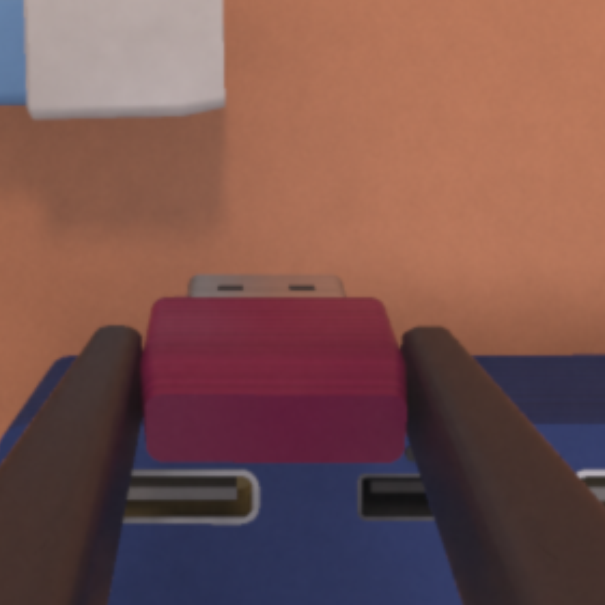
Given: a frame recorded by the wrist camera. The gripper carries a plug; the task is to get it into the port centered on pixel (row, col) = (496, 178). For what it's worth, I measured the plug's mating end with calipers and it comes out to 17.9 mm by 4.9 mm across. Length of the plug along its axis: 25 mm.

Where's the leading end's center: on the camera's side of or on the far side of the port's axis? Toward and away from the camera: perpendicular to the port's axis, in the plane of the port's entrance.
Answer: Camera's side
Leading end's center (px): (265, 292)
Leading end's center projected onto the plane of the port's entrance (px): (263, 286)
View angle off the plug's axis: 28.1 degrees
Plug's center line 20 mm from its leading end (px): (272, 396)
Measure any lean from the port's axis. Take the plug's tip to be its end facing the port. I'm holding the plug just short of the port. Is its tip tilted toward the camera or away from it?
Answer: Toward the camera.
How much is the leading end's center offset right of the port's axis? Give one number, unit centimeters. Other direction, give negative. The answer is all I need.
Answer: 0.96
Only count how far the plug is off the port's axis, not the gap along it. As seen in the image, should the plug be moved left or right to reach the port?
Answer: Left
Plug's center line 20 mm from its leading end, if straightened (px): (274, 342)
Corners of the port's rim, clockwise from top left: (102, 475), (253, 475), (253, 517), (103, 517)
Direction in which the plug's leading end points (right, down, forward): [0.02, -0.29, 0.96]
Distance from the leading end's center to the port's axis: 2.75 cm
